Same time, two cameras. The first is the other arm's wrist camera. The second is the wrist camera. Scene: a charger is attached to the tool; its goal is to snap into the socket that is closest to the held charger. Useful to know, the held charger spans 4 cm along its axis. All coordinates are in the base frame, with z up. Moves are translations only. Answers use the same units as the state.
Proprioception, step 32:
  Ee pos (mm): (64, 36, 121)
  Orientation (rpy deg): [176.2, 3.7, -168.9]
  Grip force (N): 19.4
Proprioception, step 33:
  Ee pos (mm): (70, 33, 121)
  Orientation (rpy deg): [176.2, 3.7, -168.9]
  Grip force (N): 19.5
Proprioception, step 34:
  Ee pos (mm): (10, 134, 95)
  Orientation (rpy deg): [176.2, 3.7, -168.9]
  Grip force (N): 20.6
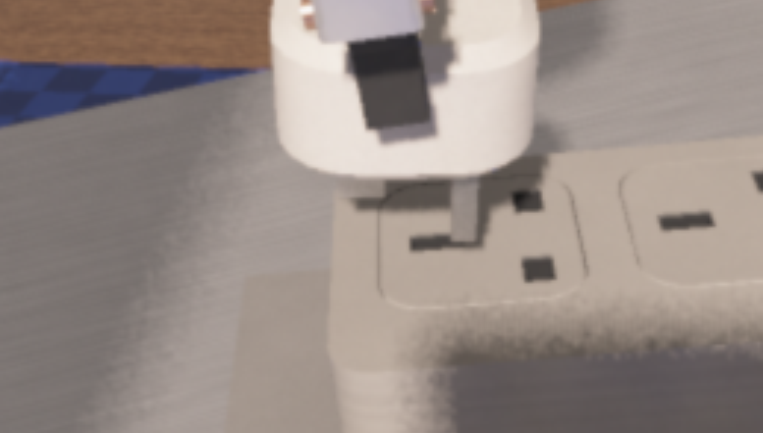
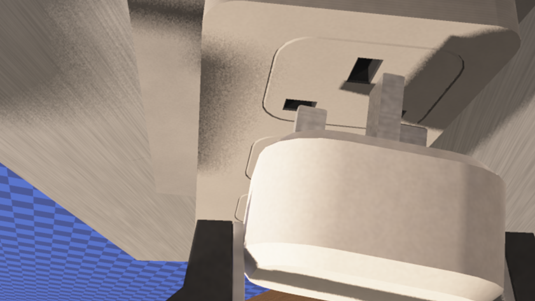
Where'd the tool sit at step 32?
(64, 36, 121)
